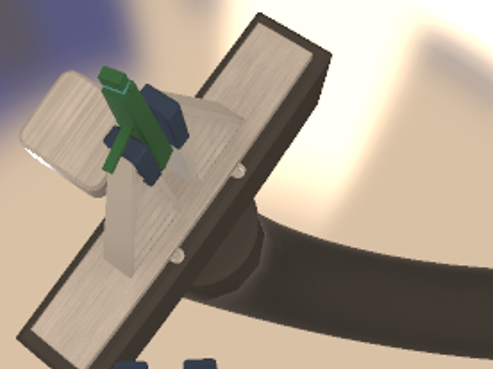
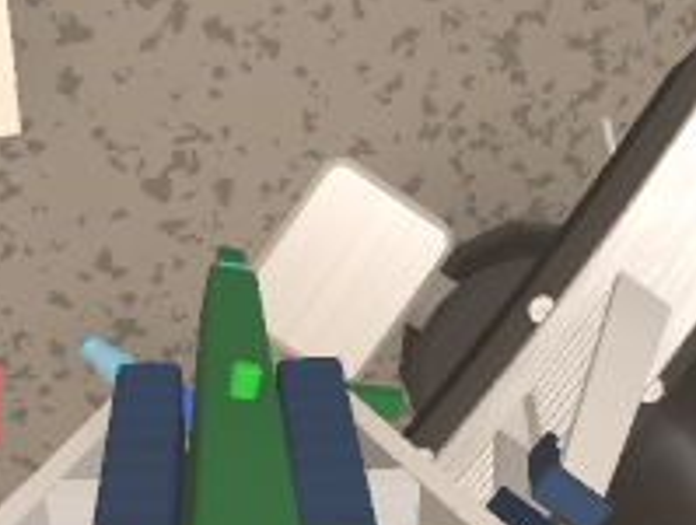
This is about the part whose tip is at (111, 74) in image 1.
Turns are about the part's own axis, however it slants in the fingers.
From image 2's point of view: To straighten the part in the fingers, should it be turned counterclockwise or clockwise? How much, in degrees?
Counterclockwise, 12.0°
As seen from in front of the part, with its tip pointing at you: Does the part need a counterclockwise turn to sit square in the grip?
No
